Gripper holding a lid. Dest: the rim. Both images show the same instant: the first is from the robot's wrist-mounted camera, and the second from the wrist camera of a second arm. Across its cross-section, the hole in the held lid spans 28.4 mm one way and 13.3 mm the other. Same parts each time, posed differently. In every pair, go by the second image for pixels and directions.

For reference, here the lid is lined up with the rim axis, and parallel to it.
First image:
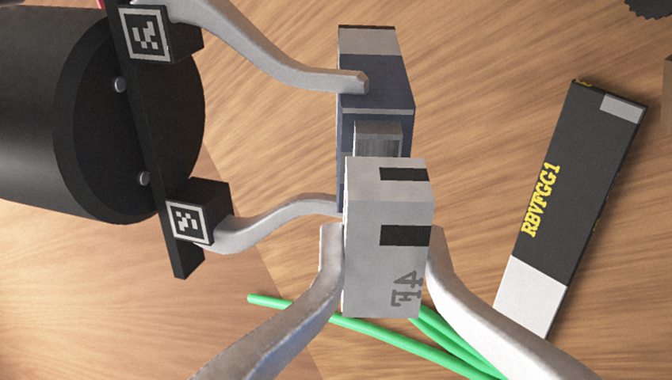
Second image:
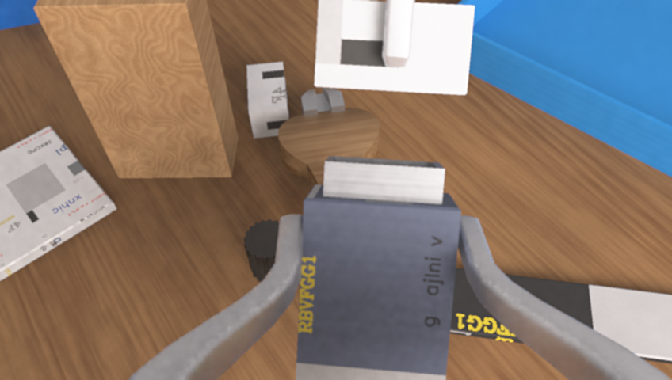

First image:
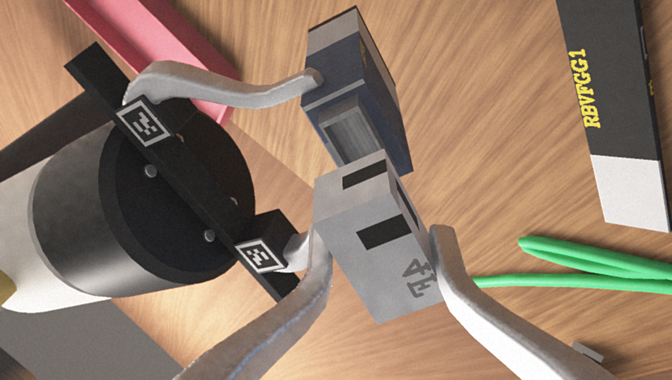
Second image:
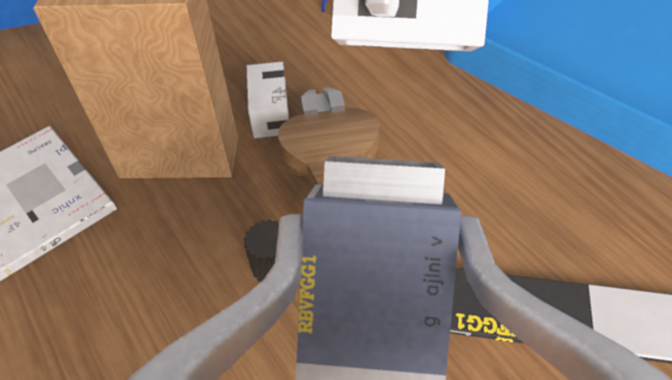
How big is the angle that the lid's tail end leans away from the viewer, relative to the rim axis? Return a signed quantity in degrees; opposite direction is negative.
0
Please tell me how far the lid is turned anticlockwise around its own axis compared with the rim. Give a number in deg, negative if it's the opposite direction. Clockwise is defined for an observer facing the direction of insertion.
-1
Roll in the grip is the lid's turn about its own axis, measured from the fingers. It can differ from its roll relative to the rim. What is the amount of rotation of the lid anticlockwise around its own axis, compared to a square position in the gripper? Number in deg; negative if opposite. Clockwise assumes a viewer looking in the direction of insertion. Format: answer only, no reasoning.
29
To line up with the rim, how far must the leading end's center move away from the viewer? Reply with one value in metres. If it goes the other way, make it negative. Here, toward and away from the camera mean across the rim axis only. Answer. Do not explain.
-0.002
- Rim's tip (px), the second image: (384, 162)

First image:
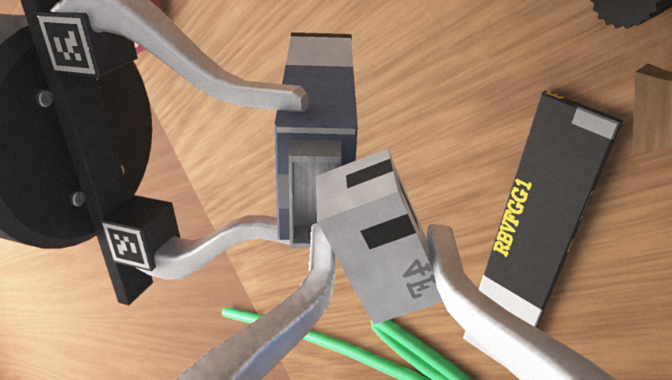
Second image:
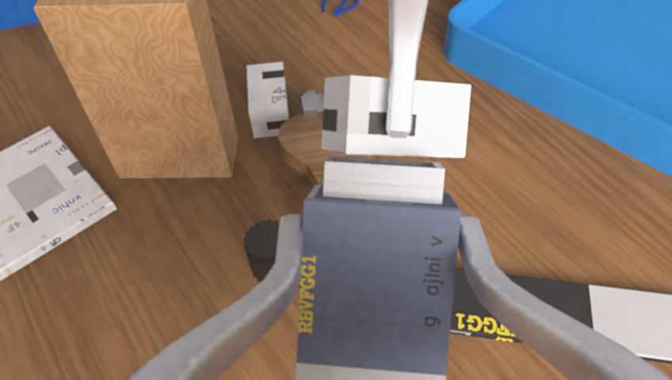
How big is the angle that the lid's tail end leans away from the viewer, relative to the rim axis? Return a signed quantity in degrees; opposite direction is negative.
2
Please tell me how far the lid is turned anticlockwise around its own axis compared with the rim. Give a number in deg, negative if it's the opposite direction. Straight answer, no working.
25
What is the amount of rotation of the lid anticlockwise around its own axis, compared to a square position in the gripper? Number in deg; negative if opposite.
25
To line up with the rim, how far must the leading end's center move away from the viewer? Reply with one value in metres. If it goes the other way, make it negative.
-0.015
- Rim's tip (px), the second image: (384, 162)

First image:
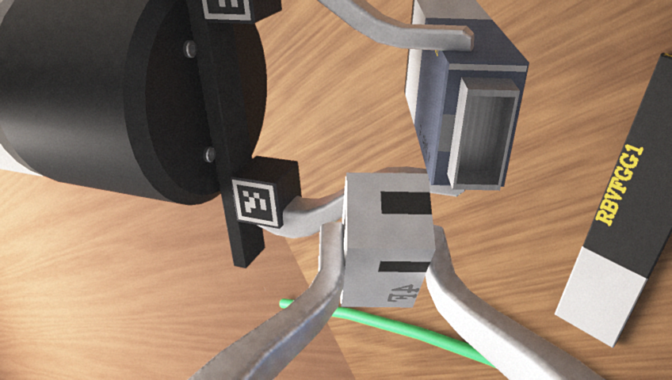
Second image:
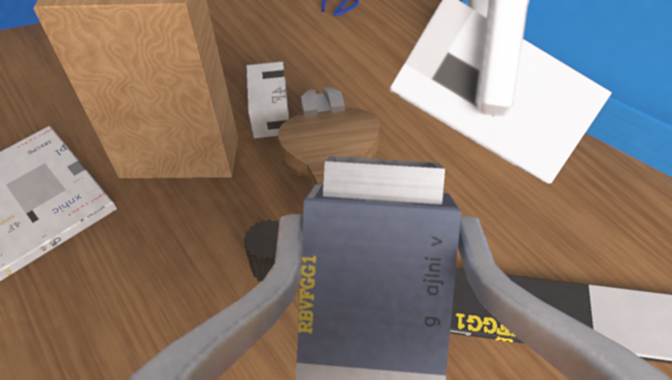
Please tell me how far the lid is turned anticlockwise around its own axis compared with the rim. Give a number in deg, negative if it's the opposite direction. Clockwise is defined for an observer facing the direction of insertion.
0
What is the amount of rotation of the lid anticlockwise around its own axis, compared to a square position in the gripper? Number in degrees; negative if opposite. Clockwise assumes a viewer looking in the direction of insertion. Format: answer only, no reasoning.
0
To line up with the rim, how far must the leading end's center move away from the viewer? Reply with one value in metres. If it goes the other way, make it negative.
0.024
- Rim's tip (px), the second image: (384, 162)

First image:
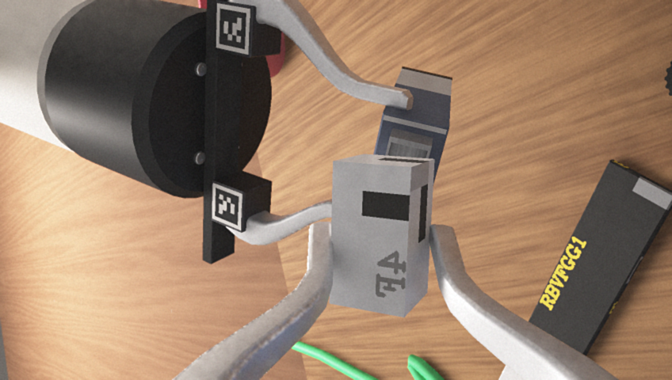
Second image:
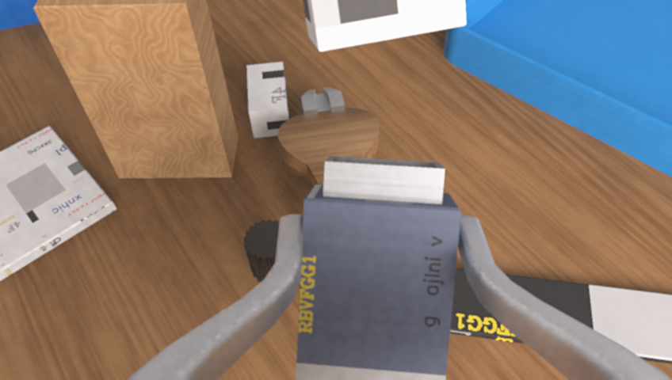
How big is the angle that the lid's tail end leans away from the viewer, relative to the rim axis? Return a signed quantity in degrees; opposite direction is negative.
-17
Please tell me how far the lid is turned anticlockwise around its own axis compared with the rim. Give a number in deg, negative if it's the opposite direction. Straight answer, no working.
13
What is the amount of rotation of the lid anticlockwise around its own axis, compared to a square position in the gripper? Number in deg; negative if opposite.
0
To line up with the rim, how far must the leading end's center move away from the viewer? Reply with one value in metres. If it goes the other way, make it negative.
-0.001
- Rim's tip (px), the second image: (384, 162)

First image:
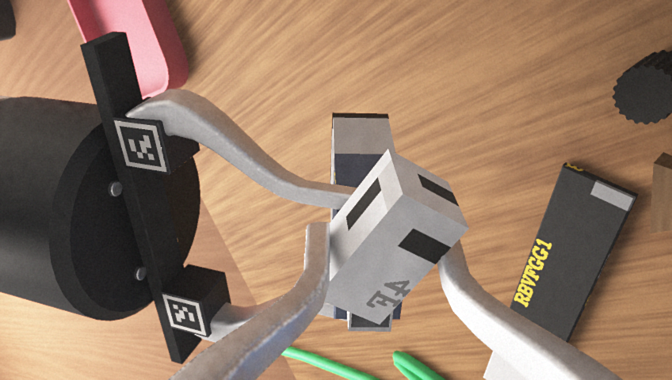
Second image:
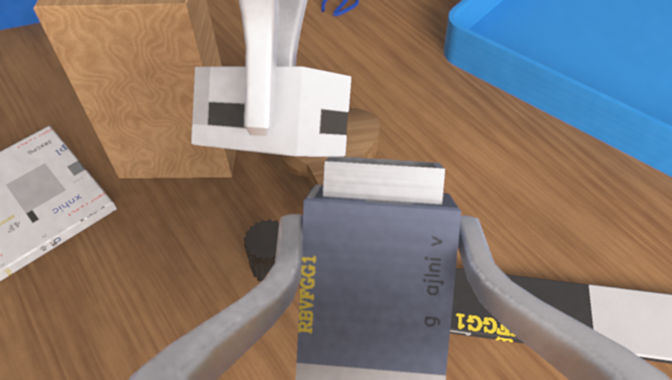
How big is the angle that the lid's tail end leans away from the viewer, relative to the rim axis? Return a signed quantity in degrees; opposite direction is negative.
4
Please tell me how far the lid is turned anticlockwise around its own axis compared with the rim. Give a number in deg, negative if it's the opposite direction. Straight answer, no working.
-32
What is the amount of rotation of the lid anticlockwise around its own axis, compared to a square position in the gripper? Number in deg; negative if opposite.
-32
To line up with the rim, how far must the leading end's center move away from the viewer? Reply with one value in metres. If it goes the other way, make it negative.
-0.002
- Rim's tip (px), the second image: (384, 162)
